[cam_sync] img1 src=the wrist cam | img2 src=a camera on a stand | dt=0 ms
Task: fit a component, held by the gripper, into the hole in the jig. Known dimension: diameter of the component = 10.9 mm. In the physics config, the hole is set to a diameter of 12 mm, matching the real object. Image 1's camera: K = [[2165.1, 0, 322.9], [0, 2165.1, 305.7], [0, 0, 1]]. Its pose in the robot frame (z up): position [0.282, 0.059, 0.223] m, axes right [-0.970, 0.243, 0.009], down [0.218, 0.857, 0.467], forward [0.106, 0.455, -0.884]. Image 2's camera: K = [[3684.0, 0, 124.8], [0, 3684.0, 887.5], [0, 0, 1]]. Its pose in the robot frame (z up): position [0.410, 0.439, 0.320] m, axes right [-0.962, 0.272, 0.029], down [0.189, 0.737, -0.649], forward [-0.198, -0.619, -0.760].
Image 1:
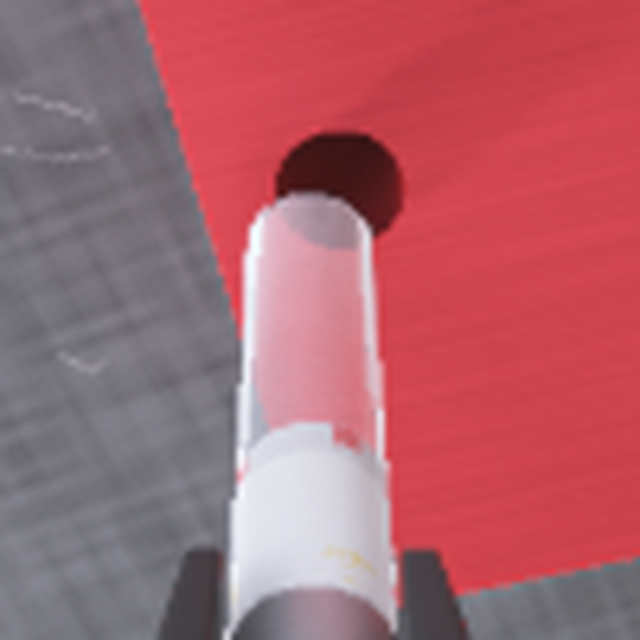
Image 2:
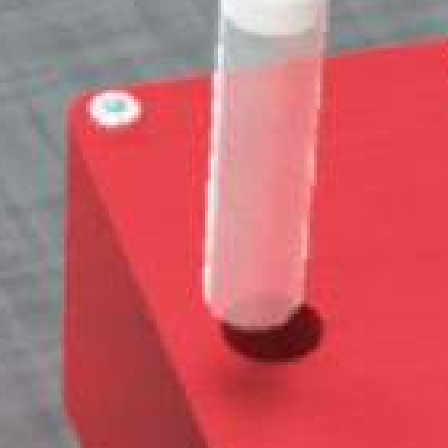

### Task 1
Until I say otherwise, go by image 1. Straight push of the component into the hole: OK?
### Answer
Not yet. Shift the component 2.8 mm right and 2.3 mm toward the camera. Then push it straight in.
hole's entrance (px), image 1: (339, 190)
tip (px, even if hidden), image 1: (310, 244)
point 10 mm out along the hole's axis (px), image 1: (341, 239)
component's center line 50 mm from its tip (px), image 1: (312, 570)
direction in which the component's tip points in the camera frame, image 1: [-0.01, -0.47, 0.88]
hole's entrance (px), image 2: (272, 328)
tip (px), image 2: (252, 299)
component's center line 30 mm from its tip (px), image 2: (268, 79)
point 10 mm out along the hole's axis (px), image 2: (277, 259)
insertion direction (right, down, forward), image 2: [-0.03, 0.65, 0.76]
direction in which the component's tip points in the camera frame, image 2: [-0.03, 0.65, 0.76]
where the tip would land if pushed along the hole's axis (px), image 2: (249, 342)
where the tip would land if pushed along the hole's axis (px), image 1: (309, 214)

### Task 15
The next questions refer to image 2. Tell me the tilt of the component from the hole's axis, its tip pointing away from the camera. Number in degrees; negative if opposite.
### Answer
0

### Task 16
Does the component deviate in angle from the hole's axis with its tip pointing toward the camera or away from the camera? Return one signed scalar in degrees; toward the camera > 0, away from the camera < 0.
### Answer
0
